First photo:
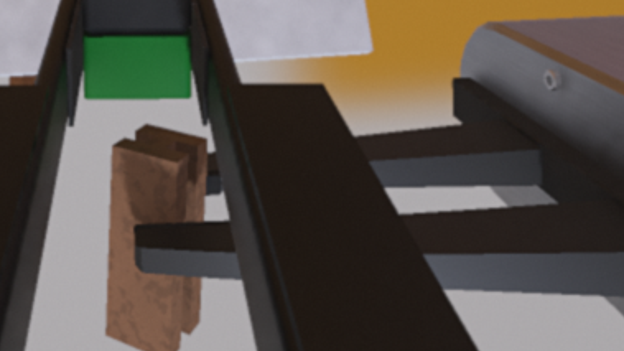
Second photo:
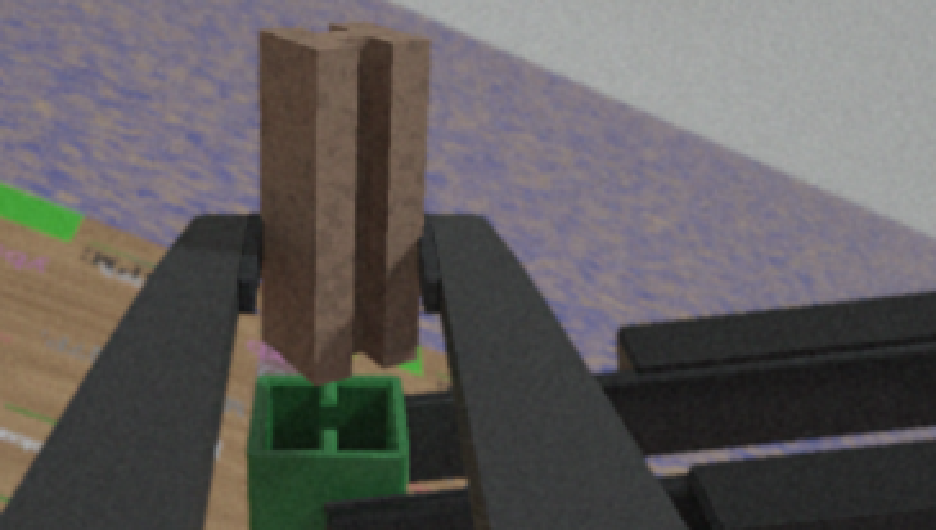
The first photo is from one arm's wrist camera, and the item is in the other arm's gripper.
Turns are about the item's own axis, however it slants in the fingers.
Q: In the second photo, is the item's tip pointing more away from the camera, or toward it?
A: Away
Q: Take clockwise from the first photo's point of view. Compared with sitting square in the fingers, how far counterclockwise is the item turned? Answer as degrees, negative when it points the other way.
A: -29.4
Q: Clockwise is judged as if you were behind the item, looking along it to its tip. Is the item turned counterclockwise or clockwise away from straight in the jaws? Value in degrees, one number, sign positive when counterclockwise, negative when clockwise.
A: 29.4
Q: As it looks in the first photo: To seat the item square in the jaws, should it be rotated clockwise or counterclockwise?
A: Counterclockwise
